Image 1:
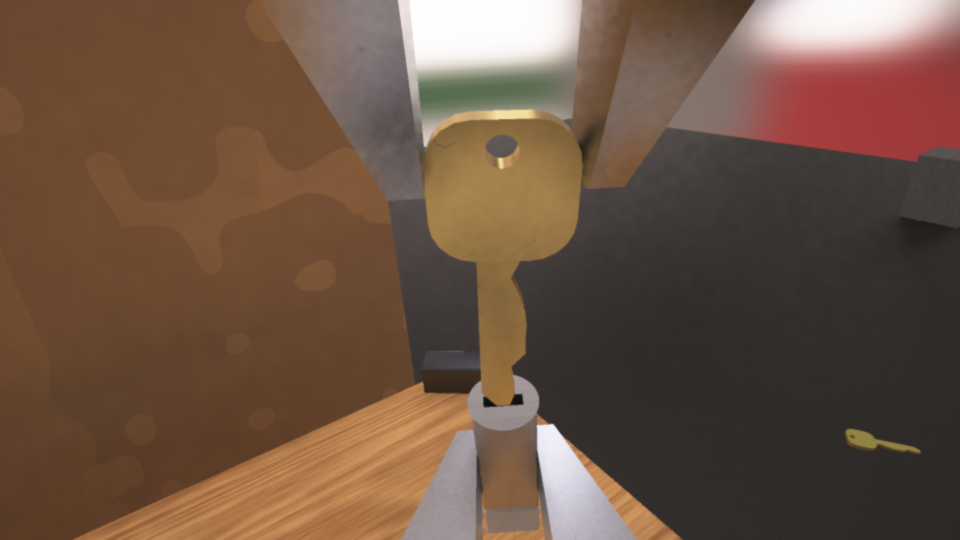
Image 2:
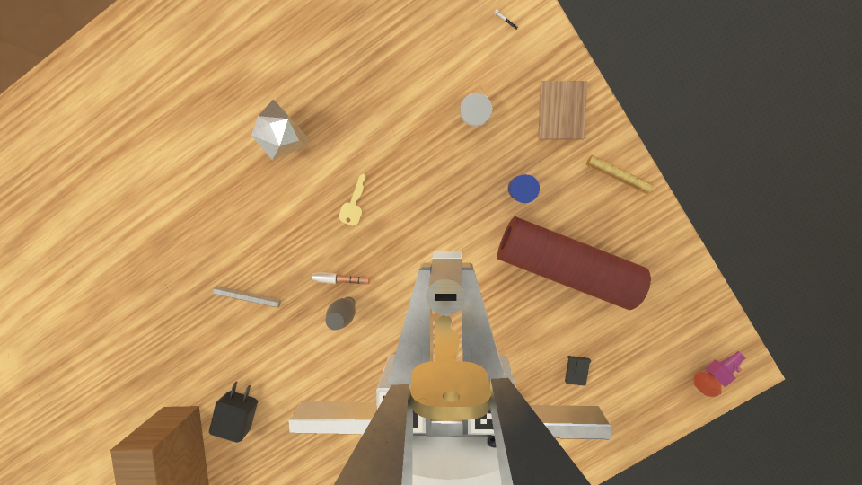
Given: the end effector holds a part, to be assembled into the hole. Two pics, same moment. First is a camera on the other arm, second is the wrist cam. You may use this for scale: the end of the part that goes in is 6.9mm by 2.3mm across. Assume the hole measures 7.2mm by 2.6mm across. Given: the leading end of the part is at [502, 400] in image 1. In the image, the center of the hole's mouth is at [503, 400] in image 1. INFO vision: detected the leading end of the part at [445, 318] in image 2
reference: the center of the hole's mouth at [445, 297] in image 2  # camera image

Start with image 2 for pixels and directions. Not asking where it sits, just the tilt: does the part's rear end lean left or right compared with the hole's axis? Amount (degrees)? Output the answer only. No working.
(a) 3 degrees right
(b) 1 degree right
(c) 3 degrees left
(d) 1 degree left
a

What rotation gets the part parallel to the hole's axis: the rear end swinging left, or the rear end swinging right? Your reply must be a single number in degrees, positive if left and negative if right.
+3

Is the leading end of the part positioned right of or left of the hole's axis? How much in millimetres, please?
Right, 0.2 mm

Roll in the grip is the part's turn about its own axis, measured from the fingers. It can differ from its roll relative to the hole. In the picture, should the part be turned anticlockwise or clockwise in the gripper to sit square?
anticlockwise

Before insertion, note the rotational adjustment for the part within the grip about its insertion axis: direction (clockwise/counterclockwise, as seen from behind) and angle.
Counterclockwise, 4°

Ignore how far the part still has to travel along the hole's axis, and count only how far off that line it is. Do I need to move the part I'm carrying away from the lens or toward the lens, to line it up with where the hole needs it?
I need to move it toward the lens.

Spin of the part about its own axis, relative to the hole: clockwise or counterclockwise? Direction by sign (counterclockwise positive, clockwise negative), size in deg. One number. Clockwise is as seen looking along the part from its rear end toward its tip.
-1

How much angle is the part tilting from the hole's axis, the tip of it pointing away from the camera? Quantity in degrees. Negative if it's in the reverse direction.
+1

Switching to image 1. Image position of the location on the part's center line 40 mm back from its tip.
[501, 171]

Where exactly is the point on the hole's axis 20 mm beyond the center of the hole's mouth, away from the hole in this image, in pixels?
[496, 315]

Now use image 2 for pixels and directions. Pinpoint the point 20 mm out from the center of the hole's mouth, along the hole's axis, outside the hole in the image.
[444, 325]

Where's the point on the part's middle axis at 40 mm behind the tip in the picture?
[450, 394]

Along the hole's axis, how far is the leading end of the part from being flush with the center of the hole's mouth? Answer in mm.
5.8 mm

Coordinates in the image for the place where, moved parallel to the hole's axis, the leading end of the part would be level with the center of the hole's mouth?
[445, 310]

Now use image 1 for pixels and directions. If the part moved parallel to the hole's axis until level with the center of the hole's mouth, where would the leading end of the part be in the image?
[504, 422]
